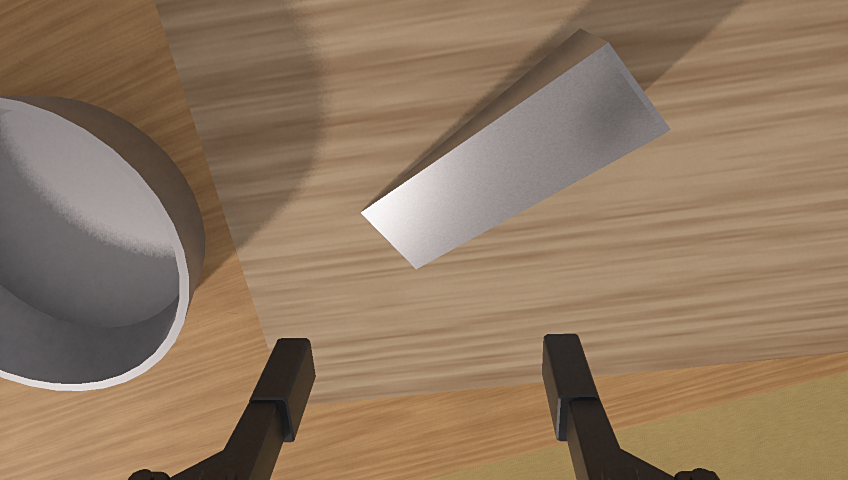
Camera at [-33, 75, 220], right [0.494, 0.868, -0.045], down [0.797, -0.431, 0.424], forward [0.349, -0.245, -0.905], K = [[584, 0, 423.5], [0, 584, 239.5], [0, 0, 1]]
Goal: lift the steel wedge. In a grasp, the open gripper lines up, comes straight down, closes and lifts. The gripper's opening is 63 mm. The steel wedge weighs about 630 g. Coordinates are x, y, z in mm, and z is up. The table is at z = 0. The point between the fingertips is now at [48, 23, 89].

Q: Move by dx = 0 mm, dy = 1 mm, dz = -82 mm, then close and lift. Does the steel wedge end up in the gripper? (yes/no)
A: no

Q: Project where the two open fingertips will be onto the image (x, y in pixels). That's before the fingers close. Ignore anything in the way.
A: [359, 234] and [516, 230]

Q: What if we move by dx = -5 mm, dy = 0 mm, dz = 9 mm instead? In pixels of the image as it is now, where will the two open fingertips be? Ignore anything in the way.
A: [295, 366] and [539, 363]

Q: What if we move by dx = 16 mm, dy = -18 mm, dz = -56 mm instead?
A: [330, 318] and [496, 315]

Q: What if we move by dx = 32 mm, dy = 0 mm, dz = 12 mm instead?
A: [368, 468] and [598, 467]

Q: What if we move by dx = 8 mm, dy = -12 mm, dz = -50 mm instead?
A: [327, 302] and [501, 299]

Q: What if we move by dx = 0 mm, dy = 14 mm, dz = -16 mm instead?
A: [364, 306] and [579, 302]

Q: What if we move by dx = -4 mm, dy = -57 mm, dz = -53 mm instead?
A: [214, 323] and [378, 320]

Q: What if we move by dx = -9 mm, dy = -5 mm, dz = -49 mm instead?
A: [316, 259] and [497, 255]

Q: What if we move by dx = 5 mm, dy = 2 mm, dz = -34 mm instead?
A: [348, 304] and [539, 300]
